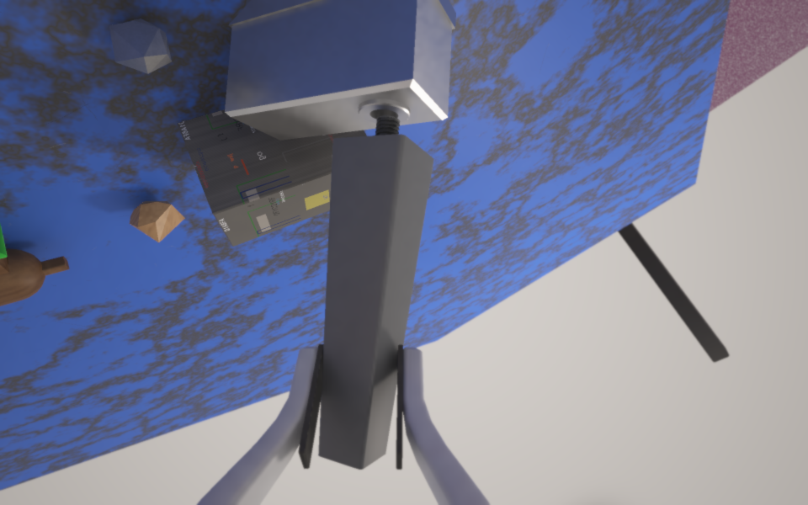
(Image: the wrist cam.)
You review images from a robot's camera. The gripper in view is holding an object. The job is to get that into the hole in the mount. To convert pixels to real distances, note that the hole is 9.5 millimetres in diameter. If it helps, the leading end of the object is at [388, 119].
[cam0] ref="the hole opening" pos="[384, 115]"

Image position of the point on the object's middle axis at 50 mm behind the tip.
[372, 270]
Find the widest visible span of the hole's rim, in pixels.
29 px
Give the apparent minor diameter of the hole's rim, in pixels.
11 px
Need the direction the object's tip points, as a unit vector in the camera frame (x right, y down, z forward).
[0.10, -0.99, 0.07]
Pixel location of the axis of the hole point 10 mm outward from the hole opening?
[382, 144]
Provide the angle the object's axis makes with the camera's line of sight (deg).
69 deg
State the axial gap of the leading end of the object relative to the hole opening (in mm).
1.8 mm
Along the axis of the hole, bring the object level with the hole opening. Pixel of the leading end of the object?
[388, 114]
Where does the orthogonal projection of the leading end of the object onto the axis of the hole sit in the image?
[383, 120]
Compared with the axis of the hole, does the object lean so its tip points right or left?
Right
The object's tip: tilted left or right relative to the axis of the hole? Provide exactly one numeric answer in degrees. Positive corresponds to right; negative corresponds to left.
+3
